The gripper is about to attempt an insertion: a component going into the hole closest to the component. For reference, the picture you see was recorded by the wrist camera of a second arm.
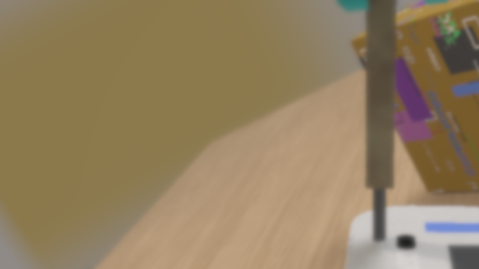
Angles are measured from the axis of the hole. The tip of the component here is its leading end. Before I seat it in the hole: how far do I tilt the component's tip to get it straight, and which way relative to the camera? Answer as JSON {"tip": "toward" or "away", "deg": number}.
{"tip": "toward", "deg": 1.8}

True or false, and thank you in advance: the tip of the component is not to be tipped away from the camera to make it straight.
True

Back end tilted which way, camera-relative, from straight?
Toward the camera.

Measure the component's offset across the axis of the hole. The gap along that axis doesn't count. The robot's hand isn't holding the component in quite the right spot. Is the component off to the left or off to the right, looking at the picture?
It's off to the left.
